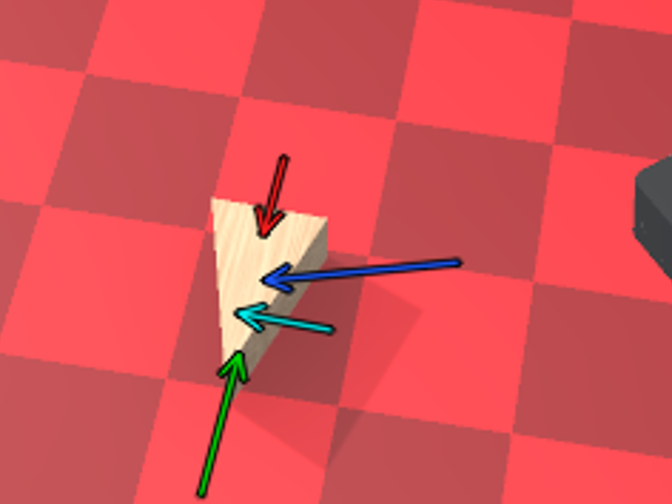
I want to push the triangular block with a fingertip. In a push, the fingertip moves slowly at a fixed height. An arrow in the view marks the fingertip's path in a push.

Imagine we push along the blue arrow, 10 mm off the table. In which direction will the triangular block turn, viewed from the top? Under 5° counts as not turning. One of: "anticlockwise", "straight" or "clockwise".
anticlockwise
